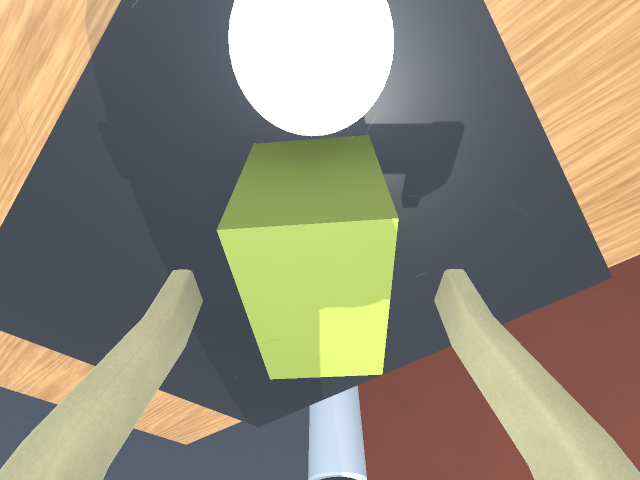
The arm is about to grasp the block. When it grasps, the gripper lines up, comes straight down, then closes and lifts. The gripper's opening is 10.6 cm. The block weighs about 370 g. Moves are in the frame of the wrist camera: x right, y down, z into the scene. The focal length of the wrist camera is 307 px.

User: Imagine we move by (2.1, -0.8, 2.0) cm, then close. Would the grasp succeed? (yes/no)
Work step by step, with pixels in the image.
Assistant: Open fingertips: (255, 265) and (465, 265)
Their height above the table: 3.9 cm
Way in: clear.
The fingers overlap it by 3.3 cm from their tips.
Width at the pads: 5.7 cm
Once gripped, the pads press on it head-on.
Weight: about 370 g
Center of mass: (318, 259), 0.3 cm horizontally from the middle of where it's gripped
The pads can hold that.
Answer: yes

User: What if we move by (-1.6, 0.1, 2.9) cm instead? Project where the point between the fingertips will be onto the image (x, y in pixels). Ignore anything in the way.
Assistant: (288, 280)

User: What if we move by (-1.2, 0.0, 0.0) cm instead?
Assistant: (291, 286)
